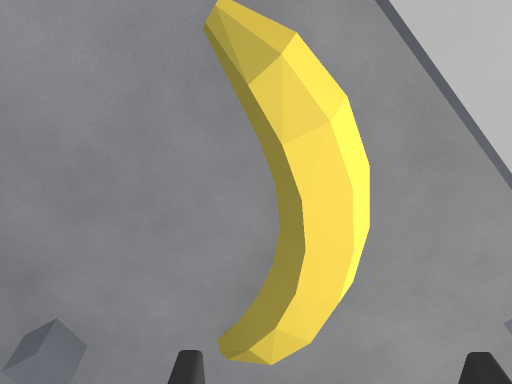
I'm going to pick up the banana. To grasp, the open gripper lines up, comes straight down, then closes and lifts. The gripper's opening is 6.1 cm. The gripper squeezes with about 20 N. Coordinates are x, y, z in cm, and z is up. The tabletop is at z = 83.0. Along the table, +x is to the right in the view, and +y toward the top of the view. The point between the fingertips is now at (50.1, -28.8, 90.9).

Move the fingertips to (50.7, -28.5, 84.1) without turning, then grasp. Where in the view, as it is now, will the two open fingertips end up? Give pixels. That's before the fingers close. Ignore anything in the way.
(240, 223) and (402, 223)

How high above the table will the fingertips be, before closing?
1.1 cm

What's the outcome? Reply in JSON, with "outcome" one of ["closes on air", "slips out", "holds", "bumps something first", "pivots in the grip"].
{"outcome": "holds"}
